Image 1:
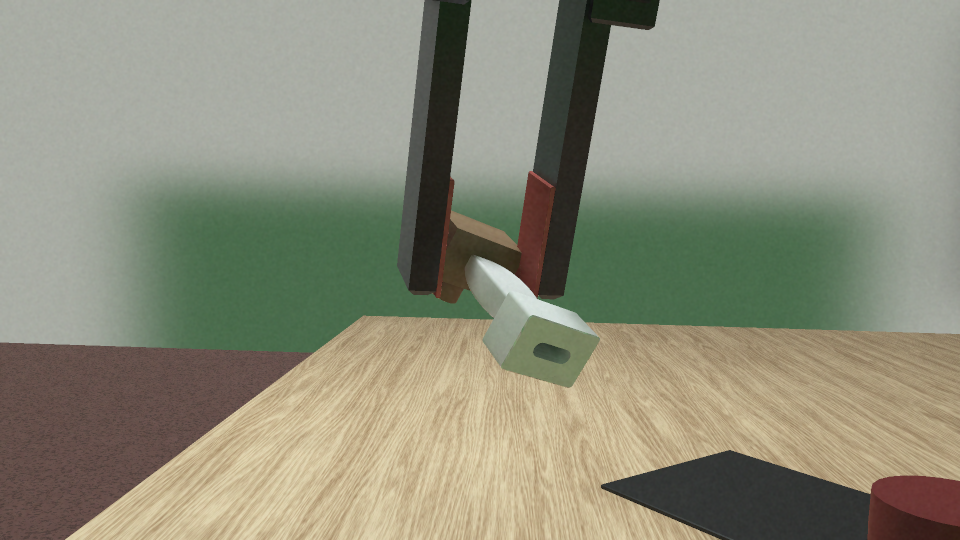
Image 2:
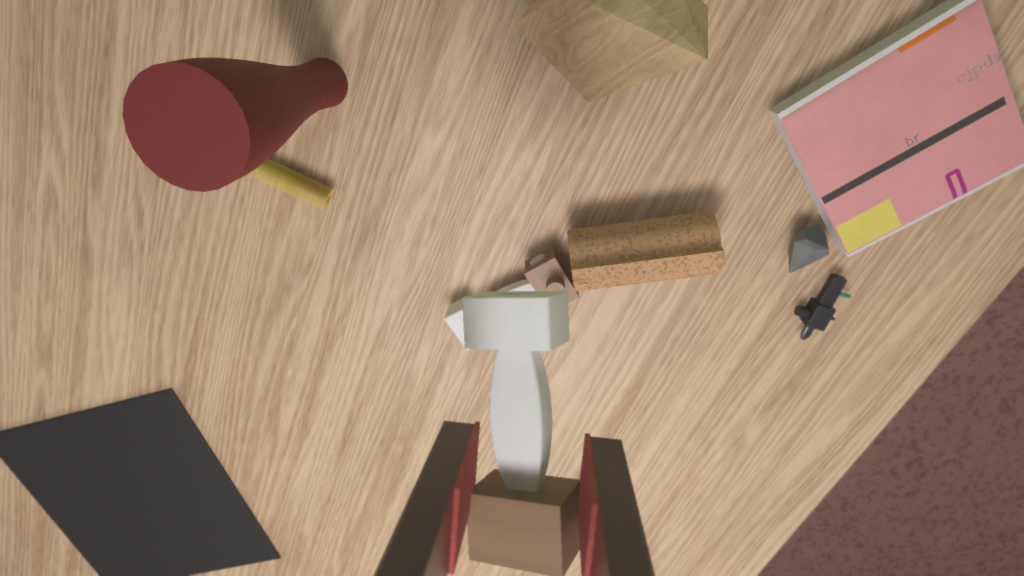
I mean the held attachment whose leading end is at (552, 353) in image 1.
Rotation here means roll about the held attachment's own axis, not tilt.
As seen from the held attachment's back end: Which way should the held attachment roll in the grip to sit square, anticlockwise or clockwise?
clockwise
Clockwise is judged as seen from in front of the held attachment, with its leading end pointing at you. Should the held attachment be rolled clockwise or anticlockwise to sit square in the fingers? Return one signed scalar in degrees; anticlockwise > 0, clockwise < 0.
+20
